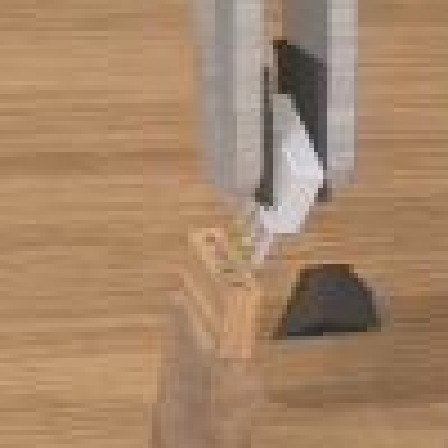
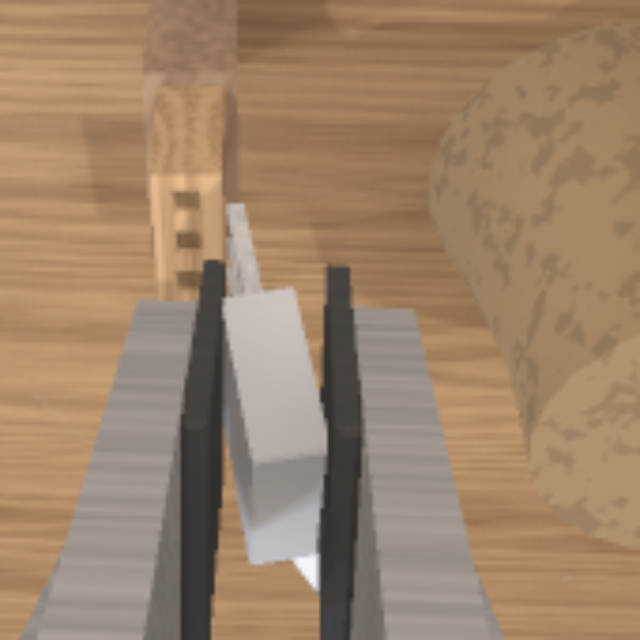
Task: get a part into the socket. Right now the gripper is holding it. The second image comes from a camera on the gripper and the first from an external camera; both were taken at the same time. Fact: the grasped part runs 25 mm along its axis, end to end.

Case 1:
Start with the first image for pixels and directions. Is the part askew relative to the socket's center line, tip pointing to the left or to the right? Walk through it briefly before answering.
Tip at (243, 232)
20 mm back along its center line: (282, 154)
If it were straight, that would be at (256, 138)
The difference has a component of 27.4 px to the right
At about 5.53 px/mm, that's 27.4 / 5.53 = 5.0 mm
Its tail end leans asin(5.0 / 20) = 14° that way, so its tip points to the left
Answer: left
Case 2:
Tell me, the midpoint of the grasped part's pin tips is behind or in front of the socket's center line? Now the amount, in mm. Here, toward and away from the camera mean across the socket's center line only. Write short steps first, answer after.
The first image: tip at (243, 232), socket at (225, 261)
The second image: tip at (235, 256), socket at (189, 262)
Let g be the gap along the axis, d the offset away from the first image's camera, and s the offset to the right in the first image
s ≈ 2.5 mm
In the first image it looks 5.6 mm out along the axis: 0.86 g + 0.51 d = 5.6
In the second image it looks -0.7 mm out along the axis: 0.68 g - 0.69 d + 0.25 s = -0.7
Solving: g = 3.4 mm, d = 5.3 mm
Answer: 5.3 mm behind
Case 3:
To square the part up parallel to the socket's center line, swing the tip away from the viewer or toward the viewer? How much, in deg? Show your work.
If it were straight, the part would be seen about 60° from end-on
It's seen about 52° from end-on
Its tail end leans 60 - 52 = 8° toward the viewer, so its tip points away from the viewer
Answer: 8° toward
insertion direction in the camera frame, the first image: [-0.10, 0.88, 0.47]
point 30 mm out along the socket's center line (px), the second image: (180, 520)
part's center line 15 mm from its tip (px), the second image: (264, 399)
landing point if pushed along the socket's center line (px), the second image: (235, 232)
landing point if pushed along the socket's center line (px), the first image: (241, 248)
